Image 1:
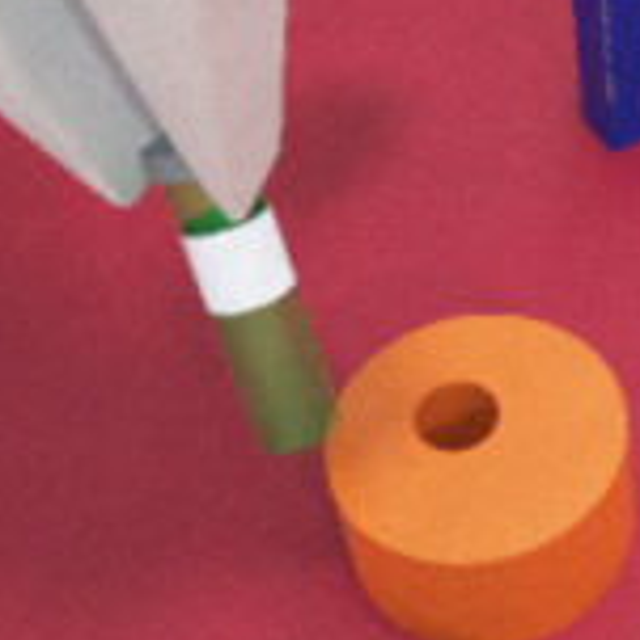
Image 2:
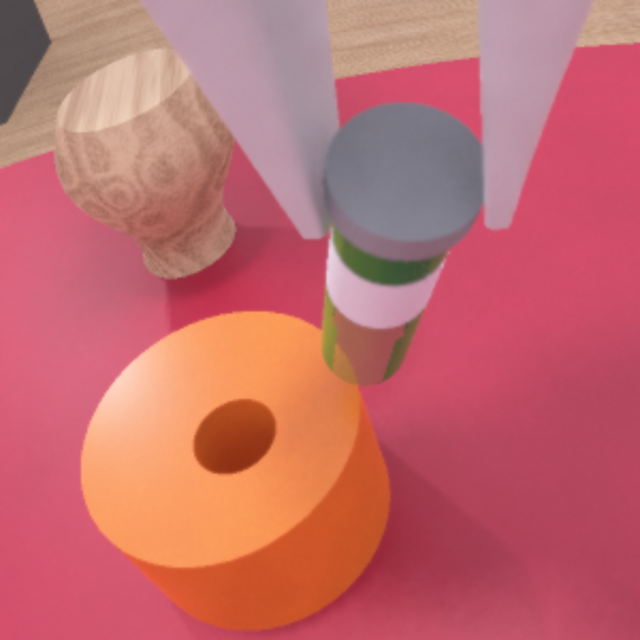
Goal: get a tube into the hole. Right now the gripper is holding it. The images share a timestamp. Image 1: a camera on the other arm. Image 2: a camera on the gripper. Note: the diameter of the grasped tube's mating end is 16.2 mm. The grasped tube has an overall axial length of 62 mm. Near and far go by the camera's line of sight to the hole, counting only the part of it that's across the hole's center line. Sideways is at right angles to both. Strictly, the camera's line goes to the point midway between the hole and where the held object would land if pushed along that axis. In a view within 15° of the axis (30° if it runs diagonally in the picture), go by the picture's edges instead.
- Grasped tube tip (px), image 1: (302,433)
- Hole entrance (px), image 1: (456,416)
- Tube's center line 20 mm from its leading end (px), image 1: (269,342)
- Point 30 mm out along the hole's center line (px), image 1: (437,318)
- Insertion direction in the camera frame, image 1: [0.03, 0.72, 0.69]
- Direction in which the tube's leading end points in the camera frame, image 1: [0.23, 0.92, 0.33]
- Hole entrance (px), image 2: (234,435)
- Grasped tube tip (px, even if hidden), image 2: (363,346)
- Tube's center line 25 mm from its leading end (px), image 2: (376,292)
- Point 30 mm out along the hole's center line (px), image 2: (175,332)
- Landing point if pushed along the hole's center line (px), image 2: (369,366)
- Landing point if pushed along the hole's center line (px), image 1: (308,452)
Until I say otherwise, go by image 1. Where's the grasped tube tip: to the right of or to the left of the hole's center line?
Left
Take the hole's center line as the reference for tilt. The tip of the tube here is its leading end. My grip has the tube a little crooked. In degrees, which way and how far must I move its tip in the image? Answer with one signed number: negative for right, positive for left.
4°
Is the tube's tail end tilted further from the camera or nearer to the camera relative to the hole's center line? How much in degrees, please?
26 degrees further
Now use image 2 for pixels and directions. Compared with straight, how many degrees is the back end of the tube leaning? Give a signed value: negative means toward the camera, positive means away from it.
-25°
